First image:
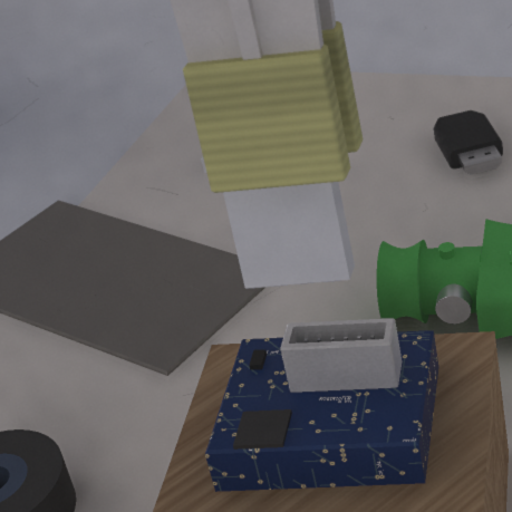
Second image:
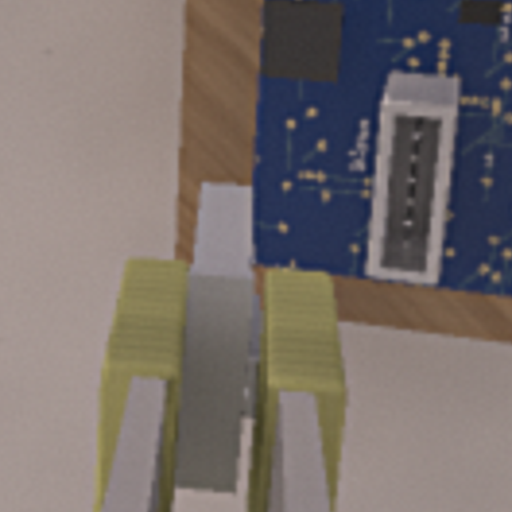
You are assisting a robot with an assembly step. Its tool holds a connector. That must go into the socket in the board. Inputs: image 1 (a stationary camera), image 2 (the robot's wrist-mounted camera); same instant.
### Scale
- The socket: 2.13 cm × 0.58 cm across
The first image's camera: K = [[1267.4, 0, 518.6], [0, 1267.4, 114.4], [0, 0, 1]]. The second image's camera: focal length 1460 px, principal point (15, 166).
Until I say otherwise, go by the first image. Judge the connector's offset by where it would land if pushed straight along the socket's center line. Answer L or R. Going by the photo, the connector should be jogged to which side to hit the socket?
R
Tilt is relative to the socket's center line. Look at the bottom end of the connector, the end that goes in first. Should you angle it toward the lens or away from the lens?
away
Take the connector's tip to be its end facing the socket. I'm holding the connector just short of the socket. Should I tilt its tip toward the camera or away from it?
Away from the camera.
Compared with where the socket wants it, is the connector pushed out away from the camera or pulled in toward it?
Pulled in
